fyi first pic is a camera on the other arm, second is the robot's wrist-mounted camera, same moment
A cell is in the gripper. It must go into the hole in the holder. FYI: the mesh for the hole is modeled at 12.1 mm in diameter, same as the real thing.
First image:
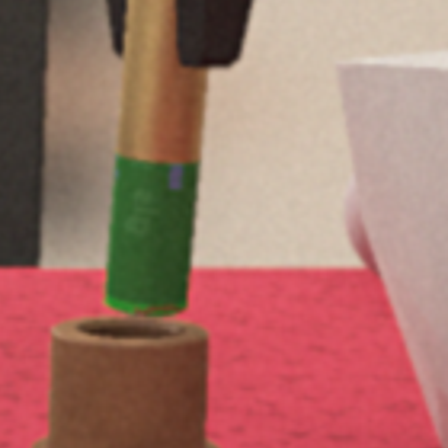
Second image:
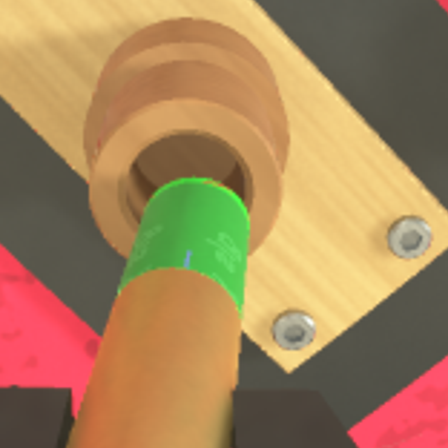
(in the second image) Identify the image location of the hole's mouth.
[185, 193]
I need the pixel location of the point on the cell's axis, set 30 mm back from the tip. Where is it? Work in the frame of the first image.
[166, 66]
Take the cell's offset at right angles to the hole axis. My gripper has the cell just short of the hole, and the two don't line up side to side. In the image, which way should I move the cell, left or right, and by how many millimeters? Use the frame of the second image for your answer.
Left, 1 mm
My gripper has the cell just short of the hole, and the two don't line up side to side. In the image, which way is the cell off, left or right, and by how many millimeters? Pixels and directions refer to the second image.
Right, 1 mm
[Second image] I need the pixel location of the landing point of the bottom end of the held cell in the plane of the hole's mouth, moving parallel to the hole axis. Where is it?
[196, 215]
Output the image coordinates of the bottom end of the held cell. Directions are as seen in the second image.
[196, 225]
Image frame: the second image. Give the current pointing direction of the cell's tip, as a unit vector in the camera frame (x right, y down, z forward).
[0.09, -0.22, 0.97]
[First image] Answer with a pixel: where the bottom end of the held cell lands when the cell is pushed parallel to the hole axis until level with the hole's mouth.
[144, 326]
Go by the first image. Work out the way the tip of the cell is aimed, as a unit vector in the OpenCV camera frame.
[-0.09, 0.99, 0.09]
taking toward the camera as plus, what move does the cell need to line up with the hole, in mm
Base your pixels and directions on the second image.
+2 mm
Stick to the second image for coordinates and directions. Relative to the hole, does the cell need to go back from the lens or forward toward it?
Forward toward the lens, 2 mm.
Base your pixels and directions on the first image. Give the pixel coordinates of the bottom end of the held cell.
[145, 307]
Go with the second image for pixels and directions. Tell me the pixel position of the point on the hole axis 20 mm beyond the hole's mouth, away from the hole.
[183, 288]
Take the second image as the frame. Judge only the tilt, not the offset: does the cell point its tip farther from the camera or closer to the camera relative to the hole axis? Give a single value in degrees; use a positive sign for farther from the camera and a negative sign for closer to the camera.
-1
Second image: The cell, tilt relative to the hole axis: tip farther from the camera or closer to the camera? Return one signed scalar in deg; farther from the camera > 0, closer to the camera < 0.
-1
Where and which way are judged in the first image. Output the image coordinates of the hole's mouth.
[130, 328]
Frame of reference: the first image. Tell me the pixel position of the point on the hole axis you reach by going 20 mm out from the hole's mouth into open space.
[136, 165]
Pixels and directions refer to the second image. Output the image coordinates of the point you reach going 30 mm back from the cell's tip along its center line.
[159, 402]
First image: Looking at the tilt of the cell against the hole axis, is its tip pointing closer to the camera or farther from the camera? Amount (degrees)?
farther, 4°
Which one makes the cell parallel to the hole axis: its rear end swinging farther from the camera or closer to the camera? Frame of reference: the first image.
farther
